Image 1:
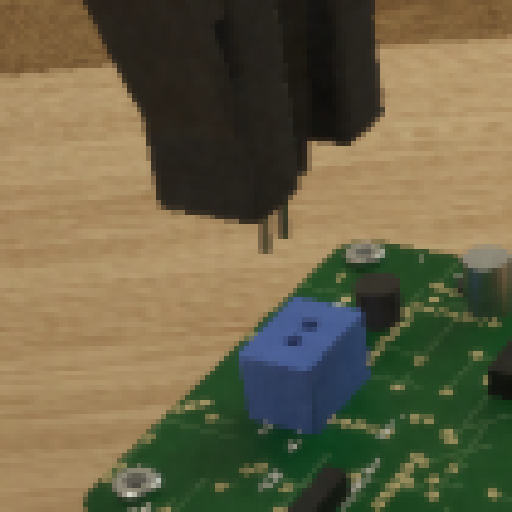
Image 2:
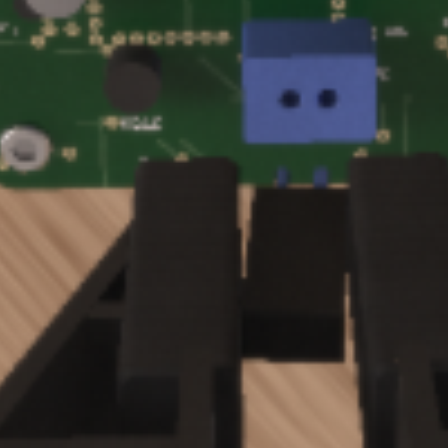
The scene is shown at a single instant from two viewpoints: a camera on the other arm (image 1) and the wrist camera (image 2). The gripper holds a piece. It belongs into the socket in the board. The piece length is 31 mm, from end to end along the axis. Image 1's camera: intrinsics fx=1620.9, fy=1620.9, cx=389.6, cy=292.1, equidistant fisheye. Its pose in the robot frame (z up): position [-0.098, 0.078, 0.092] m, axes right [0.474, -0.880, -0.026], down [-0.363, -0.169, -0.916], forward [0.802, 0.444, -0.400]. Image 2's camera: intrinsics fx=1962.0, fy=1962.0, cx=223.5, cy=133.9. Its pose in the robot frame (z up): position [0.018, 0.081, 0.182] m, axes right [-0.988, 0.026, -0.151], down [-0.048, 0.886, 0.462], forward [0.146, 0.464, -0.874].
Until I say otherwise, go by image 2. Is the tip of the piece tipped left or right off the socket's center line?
Right
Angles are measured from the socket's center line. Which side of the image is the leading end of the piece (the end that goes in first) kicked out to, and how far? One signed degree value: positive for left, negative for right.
-3°
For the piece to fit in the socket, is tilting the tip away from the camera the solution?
No
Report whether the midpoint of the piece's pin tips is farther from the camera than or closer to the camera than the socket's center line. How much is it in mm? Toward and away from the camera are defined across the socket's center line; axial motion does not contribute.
Farther, 2.4 mm
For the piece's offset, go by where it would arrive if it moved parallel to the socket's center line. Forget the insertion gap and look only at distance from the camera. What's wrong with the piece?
Too far from the camera.
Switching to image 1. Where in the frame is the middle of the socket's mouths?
(300, 332)
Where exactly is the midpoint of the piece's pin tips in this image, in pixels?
(274, 243)
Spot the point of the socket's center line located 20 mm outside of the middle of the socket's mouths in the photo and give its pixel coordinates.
(276, 168)
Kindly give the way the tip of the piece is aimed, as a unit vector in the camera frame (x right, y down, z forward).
[0.00, 0.86, 0.51]
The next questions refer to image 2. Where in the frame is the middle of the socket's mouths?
(309, 99)
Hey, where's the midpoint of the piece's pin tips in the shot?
(302, 174)
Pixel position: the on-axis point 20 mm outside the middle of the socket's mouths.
(318, 204)
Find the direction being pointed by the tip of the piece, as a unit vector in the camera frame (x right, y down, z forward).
[0.06, -0.39, 0.92]
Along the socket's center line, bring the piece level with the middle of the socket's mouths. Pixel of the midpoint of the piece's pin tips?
(298, 123)
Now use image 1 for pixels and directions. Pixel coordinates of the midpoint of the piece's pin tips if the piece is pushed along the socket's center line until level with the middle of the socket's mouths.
(286, 323)
